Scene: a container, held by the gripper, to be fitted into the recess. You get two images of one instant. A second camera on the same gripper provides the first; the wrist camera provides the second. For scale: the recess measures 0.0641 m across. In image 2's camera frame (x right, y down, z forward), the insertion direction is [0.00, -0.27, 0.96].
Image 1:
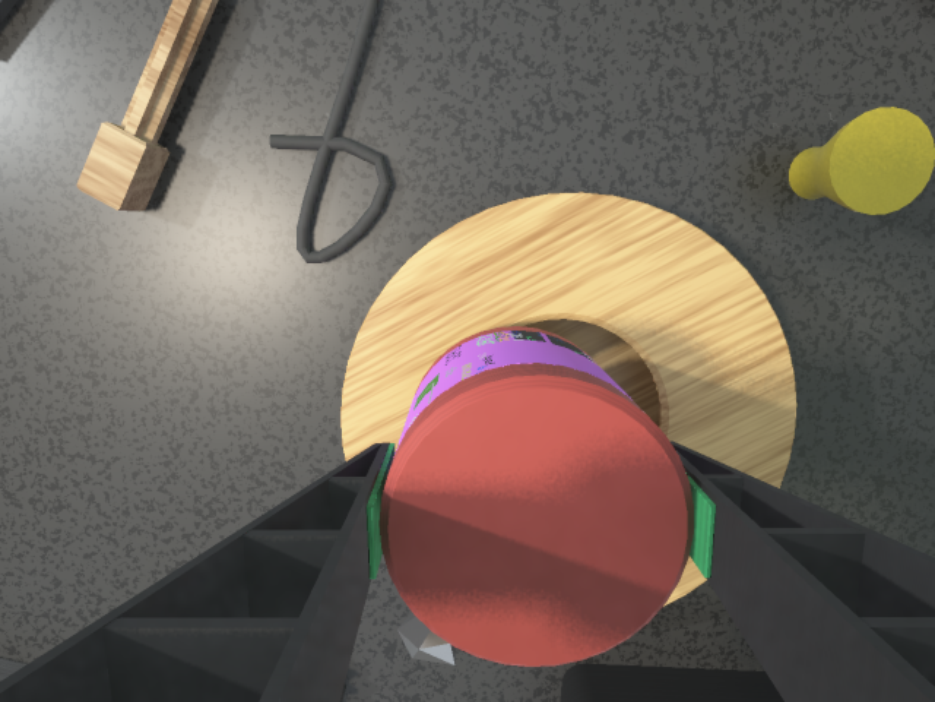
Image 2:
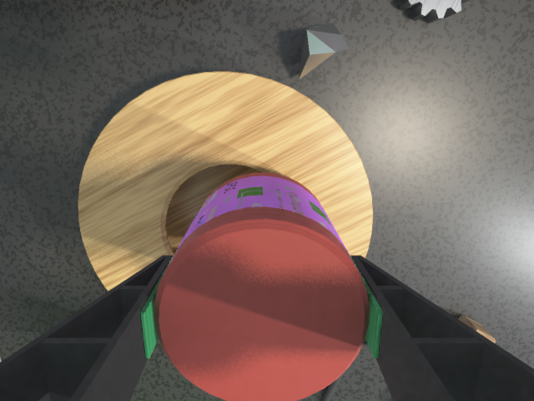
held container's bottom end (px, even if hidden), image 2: (261, 237)
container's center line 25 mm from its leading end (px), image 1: (520, 459)
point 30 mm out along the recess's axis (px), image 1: (576, 458)
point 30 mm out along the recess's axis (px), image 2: (224, 258)
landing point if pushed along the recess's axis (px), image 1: (511, 420)
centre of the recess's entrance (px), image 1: (558, 421)
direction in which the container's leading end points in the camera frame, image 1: [0.02, -0.18, 0.98]
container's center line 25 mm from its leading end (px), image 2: (261, 262)
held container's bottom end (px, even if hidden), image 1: (513, 427)
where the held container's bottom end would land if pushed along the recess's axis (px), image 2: (261, 231)
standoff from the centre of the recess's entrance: 7.0 mm
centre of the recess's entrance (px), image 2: (231, 230)

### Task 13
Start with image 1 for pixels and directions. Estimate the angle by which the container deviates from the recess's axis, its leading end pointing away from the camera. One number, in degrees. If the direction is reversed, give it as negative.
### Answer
0

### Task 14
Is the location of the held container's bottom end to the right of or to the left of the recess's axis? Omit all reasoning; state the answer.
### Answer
left

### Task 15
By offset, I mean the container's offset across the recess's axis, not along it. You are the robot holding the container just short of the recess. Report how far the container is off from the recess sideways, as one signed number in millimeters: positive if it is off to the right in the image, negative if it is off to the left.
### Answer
-13.7 mm
